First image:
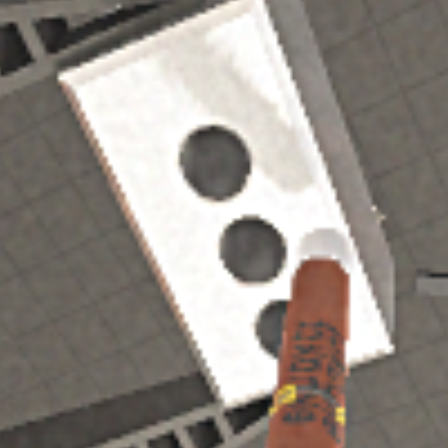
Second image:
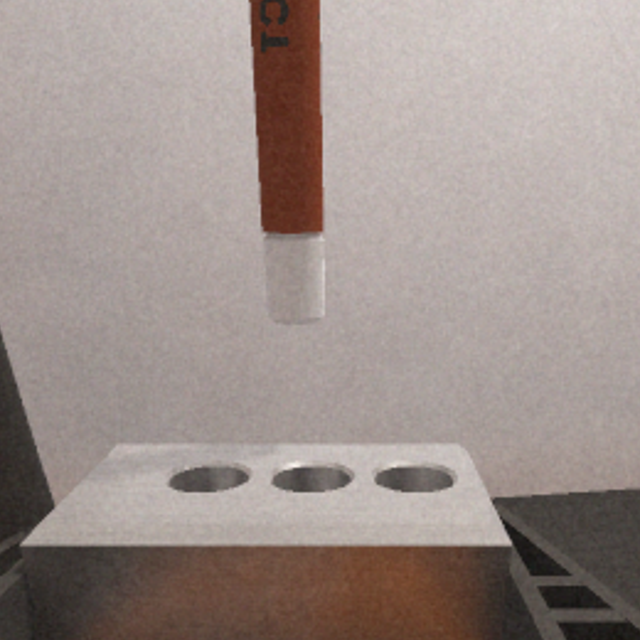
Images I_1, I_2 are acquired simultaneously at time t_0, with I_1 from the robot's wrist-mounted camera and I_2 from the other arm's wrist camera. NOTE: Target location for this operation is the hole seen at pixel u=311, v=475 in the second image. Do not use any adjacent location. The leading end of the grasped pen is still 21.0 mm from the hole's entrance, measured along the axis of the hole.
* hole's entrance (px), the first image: (252, 253)
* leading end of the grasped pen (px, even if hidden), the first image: (324, 253)
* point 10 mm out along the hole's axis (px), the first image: (247, 275)
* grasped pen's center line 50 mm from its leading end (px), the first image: (309, 400)
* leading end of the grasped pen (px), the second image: (296, 321)
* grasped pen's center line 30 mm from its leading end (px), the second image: (288, 106)
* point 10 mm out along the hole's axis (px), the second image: (309, 413)
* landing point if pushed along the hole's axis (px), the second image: (300, 442)
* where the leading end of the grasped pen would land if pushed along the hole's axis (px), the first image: (329, 207)
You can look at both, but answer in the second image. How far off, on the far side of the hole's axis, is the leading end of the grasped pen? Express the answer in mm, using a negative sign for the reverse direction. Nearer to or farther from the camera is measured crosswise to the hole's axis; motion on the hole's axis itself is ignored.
16.6
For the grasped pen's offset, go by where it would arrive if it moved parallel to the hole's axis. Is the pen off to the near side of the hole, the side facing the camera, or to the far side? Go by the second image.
far
